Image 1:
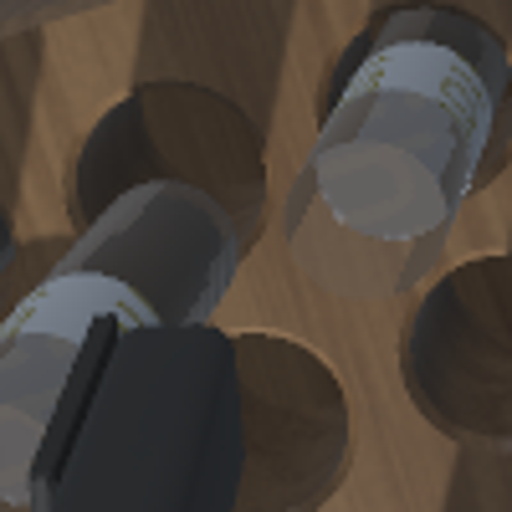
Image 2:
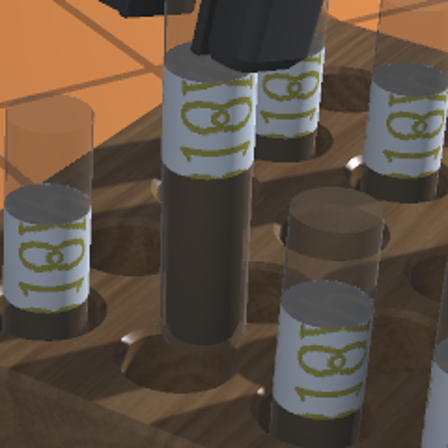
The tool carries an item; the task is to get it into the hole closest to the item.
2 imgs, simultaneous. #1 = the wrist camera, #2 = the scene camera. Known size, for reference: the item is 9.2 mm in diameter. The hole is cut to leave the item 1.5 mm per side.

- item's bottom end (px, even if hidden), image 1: (168, 248)
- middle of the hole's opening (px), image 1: (169, 184)
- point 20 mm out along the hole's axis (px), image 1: (93, 289)
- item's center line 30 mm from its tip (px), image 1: (45, 406)
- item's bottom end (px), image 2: (202, 333)
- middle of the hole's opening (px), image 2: (176, 358)
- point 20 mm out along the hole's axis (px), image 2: (186, 191)
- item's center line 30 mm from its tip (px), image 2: (210, 79)
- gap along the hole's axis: 1.6 mm
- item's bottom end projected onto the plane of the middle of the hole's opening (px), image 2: (201, 346)
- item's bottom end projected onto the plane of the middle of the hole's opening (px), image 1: (174, 240)
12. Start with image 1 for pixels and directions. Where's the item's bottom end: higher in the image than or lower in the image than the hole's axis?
lower
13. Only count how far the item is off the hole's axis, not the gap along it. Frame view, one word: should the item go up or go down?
up
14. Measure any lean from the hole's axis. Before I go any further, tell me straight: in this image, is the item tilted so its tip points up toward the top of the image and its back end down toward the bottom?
No
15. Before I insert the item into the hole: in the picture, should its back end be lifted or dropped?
Dropped
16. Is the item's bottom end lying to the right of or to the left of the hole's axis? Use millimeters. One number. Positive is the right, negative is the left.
0.3
